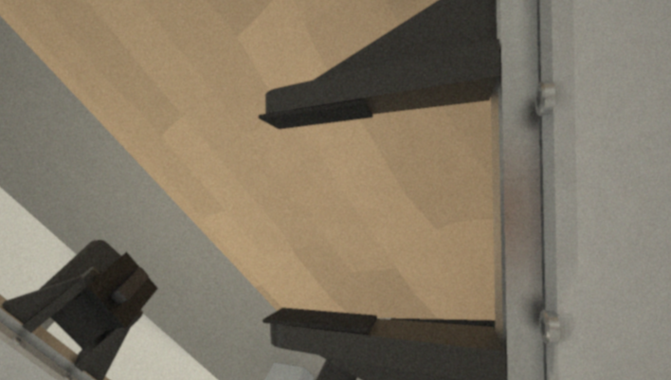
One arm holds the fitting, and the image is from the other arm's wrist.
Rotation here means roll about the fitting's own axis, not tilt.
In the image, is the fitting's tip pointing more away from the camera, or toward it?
toward
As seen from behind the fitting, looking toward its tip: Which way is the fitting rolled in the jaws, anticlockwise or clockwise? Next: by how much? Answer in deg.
anticlockwise, 7.4 deg
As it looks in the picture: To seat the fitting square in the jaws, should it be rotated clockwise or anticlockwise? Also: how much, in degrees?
anticlockwise, 7.4 deg
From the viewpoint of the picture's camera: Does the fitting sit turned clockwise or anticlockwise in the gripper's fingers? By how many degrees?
clockwise, 7.4 deg
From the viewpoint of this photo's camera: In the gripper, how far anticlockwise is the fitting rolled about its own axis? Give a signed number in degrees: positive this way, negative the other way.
-7.4
